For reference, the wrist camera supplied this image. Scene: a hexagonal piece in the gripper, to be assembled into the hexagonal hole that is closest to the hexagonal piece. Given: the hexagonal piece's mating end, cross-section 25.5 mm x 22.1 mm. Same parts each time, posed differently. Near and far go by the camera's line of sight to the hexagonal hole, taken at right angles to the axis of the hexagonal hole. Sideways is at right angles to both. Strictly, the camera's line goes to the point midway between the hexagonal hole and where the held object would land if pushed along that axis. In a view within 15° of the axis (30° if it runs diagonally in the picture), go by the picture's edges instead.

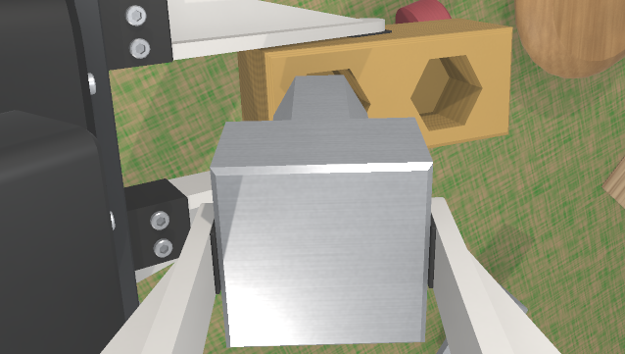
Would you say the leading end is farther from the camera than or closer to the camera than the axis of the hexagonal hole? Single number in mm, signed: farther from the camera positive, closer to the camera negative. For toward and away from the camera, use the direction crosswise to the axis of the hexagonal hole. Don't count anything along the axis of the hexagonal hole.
-6.1

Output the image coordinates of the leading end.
(320, 114)

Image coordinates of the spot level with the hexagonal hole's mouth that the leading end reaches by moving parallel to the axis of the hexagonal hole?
(309, 107)

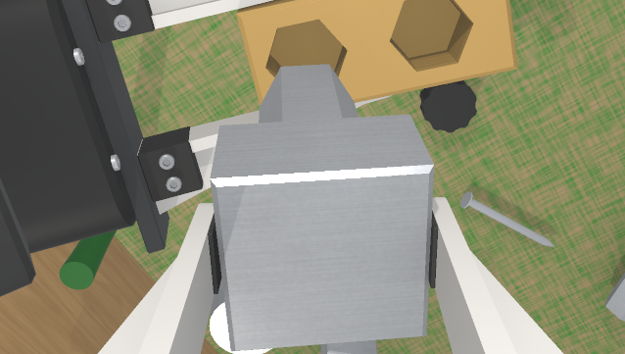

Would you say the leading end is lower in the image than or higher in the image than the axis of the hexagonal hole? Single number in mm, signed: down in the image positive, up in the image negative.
5.5

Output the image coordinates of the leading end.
(306, 104)

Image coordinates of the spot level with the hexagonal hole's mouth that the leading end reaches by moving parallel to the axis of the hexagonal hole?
(308, 76)

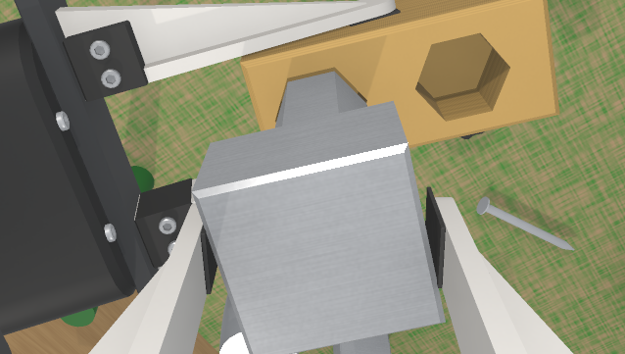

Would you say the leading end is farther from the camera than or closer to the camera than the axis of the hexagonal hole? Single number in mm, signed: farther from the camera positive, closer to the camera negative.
0.2

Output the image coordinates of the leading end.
(320, 114)

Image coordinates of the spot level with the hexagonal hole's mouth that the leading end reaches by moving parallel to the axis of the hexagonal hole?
(320, 111)

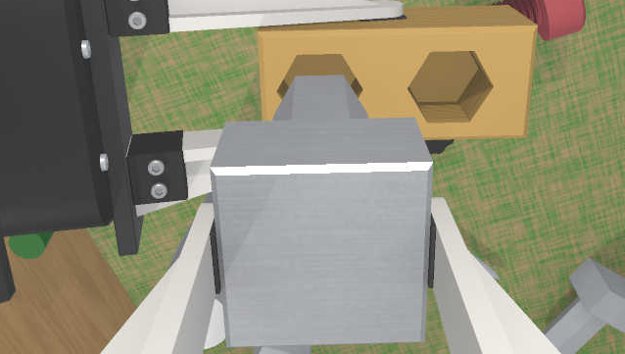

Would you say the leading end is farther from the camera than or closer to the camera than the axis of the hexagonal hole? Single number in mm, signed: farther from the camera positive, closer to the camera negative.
0.0

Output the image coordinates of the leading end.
(320, 114)

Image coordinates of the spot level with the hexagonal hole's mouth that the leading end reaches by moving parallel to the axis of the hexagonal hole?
(319, 90)

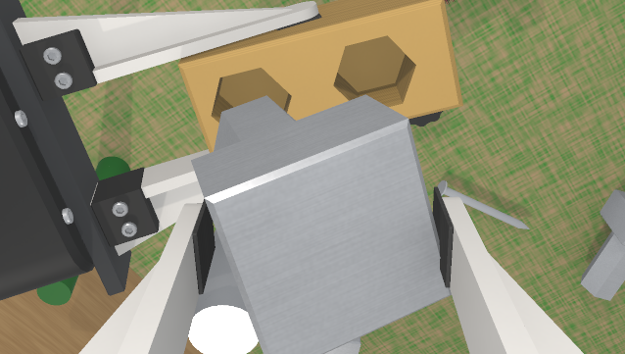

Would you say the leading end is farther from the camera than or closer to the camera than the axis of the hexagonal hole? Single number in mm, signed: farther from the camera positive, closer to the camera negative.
-1.7

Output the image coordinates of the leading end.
(257, 140)

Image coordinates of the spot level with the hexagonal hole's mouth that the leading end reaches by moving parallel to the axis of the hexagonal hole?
(263, 103)

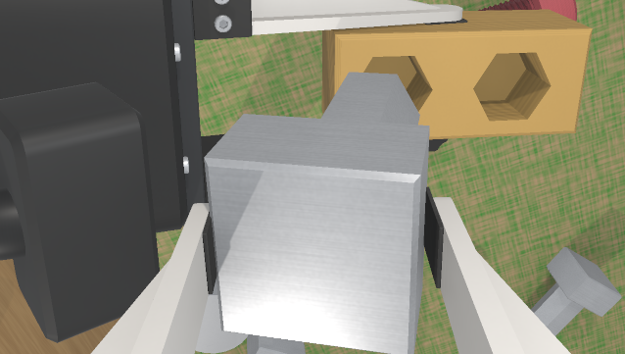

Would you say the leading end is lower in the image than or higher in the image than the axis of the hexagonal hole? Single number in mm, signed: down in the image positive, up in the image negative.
-3.7

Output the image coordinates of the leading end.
(372, 112)

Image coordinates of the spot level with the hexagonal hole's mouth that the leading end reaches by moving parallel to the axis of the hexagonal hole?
(355, 81)

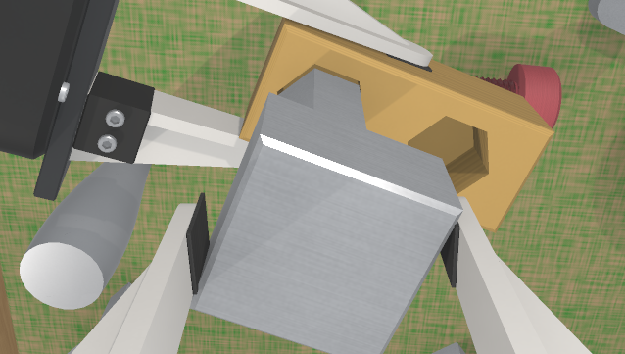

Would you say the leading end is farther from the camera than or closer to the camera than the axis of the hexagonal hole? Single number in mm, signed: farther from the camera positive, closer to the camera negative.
-0.1

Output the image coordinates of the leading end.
(321, 112)

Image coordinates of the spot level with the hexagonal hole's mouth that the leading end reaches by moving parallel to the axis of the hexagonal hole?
(321, 108)
